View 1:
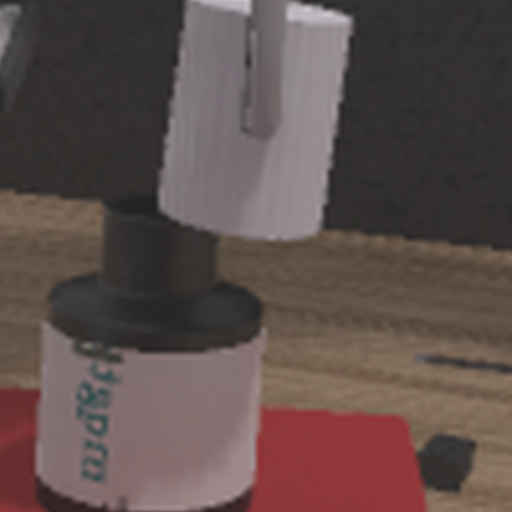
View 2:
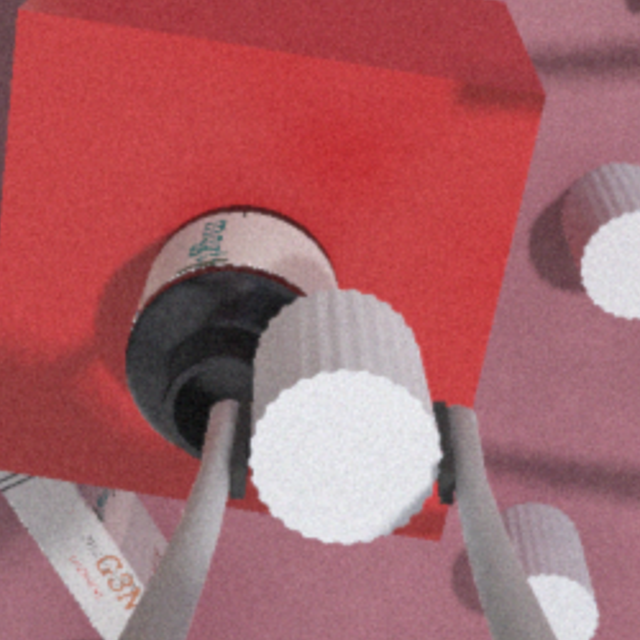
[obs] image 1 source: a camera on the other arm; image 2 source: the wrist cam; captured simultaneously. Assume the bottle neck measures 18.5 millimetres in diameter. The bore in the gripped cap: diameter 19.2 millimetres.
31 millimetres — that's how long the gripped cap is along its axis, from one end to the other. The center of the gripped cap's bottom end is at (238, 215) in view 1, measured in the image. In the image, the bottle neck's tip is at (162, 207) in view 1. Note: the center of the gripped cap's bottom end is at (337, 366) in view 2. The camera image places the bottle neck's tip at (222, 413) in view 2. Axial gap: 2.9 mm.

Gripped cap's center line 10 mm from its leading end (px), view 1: (248, 148)
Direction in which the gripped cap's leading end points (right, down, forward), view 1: [-0.15, 0.99, 0.04]
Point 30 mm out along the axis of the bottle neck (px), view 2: (203, 521)
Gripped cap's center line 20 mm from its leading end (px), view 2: (342, 423)
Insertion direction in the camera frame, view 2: [0.06, -0.39, 0.92]
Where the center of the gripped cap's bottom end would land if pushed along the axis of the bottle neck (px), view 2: (337, 357)
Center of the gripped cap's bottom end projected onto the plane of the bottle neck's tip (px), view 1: (237, 235)

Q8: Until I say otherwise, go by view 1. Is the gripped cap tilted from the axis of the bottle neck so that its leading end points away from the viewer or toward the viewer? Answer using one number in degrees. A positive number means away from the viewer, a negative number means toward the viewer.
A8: 2

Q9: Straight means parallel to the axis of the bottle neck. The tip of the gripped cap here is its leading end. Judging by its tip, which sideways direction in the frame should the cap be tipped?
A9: Right

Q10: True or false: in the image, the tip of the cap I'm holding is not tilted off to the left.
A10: False

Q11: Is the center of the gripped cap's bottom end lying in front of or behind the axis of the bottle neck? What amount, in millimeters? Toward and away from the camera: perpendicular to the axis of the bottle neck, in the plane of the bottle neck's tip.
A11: 15.8 mm in front

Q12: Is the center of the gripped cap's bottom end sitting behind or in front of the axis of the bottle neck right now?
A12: In front

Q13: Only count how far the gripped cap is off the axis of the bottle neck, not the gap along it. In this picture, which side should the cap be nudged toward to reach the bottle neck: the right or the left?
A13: It should be nudged toward the left.

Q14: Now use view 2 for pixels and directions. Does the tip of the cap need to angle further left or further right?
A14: Further right
